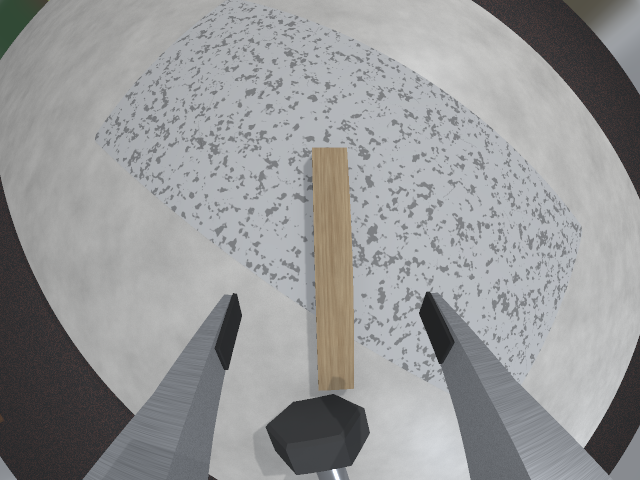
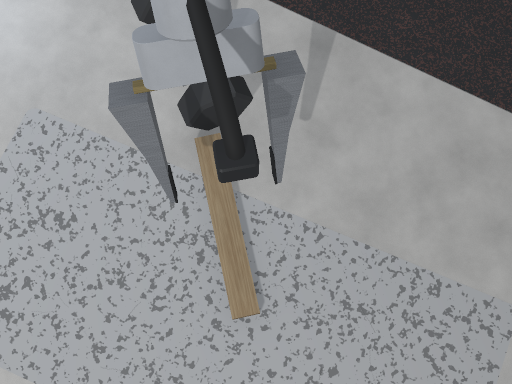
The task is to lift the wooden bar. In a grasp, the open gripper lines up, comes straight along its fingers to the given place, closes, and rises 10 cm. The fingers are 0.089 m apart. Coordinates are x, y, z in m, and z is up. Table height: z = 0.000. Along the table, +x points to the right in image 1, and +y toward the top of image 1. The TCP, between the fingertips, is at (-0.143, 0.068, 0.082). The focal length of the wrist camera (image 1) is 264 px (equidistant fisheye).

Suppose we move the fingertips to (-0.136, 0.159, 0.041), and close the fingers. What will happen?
The fingers miss it, and close on air.

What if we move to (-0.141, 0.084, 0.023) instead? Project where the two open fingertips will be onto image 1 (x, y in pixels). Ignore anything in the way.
(265, 269) and (392, 269)

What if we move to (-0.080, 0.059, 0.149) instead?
(432, 381) and (608, 324)

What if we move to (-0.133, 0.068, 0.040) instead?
(273, 295) and (411, 293)

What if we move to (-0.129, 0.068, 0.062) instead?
(275, 300) and (430, 296)

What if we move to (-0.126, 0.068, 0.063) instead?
(280, 300) and (435, 296)

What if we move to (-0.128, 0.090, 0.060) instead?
(277, 260) and (431, 259)

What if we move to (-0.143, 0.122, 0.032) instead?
(260, 212) and (391, 213)

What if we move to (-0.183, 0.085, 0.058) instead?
(187, 266) and (337, 269)
